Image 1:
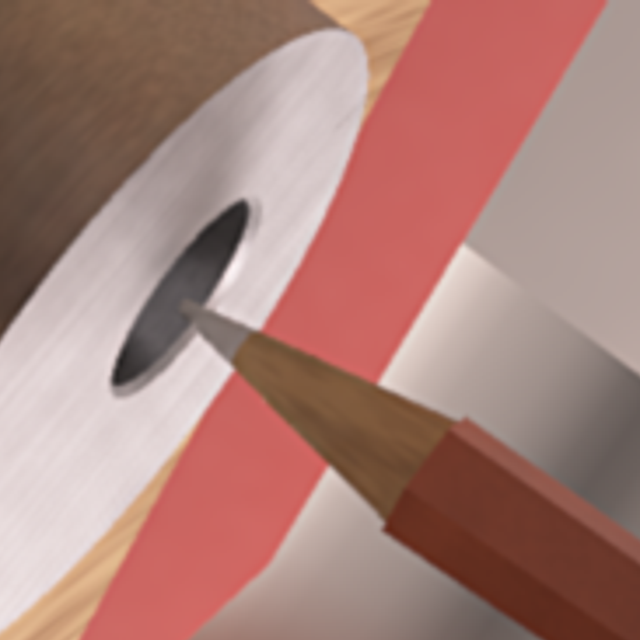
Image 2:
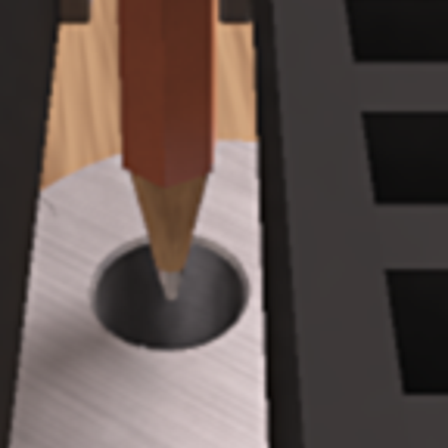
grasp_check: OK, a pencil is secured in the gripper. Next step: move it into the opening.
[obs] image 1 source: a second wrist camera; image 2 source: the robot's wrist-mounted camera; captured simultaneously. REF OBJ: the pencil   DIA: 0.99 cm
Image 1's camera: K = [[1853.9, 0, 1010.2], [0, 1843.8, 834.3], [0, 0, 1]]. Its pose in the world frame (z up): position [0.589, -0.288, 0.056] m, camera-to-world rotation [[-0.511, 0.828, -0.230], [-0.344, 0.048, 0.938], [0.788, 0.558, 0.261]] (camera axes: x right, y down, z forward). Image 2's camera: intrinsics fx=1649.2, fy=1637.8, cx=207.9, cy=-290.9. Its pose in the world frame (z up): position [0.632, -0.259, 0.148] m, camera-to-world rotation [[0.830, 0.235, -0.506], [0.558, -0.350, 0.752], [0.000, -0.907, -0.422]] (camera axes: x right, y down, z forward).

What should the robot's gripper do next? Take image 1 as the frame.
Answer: It's lined up and straight, so push it straight in.
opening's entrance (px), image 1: [187, 298]
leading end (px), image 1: [181, 304]
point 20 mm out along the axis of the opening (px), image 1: [452, 483]
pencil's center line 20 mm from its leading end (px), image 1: [449, 490]
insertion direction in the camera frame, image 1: [-0.79, -0.56, -0.26]
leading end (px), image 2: [171, 296]
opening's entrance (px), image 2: [169, 289]
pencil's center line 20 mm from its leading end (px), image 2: [169, 136]
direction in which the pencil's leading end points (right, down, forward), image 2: [0.00, 0.91, 0.42]
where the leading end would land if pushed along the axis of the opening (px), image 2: [171, 297]
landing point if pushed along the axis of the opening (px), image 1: [179, 303]
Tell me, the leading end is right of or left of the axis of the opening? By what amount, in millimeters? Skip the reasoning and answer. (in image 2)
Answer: 0.2 mm right
